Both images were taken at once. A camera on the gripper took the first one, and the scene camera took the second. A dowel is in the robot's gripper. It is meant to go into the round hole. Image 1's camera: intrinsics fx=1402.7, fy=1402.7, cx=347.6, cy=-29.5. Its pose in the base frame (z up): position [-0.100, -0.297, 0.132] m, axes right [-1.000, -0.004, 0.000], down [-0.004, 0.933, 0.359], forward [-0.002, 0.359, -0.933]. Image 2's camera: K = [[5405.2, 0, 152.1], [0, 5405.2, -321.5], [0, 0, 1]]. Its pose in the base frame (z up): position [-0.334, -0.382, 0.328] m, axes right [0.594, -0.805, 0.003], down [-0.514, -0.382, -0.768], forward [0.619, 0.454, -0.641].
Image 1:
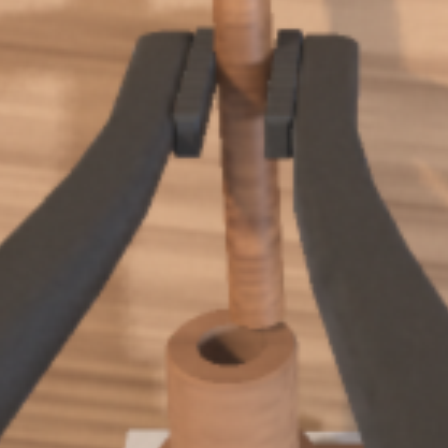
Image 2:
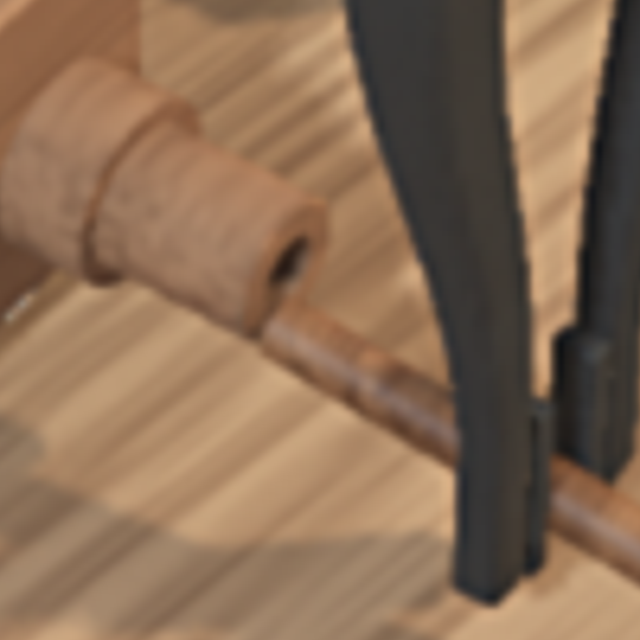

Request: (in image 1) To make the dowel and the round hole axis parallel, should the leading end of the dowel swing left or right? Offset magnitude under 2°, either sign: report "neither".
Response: neither
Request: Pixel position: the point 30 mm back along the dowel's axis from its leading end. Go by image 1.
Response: (242, 21)
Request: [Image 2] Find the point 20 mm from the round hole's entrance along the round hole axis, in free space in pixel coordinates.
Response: (499, 384)
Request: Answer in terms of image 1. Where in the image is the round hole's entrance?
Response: (231, 344)
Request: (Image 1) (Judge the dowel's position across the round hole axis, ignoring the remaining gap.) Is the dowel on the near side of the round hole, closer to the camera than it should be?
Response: No
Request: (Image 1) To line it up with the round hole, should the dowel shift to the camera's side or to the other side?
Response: the camera's side
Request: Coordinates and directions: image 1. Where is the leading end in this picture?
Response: (257, 318)
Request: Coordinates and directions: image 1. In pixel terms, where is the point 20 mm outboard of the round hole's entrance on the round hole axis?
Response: (225, 158)
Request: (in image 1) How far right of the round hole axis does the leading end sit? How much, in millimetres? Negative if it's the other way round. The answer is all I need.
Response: +3
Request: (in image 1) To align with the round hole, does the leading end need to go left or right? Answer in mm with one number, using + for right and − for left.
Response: -3
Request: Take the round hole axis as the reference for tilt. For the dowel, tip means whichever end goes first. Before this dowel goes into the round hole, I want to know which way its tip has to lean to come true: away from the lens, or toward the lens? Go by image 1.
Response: Away from the lens
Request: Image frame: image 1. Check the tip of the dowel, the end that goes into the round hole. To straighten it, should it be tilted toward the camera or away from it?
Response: Away from it
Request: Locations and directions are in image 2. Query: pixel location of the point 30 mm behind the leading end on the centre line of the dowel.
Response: (597, 519)
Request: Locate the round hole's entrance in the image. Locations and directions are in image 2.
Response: (287, 272)
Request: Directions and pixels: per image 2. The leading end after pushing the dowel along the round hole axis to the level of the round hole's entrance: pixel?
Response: (270, 321)
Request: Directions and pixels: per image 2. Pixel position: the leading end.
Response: (275, 323)
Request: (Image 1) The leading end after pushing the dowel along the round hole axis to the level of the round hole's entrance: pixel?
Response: (257, 322)
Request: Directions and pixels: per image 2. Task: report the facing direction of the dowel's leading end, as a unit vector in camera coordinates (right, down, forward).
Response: [-0.82, -0.46, 0.34]
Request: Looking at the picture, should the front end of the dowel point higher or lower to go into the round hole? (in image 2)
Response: lower
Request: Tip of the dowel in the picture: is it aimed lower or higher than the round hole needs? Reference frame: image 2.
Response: higher
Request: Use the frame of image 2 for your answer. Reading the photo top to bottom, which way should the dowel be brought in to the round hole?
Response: Toward the top
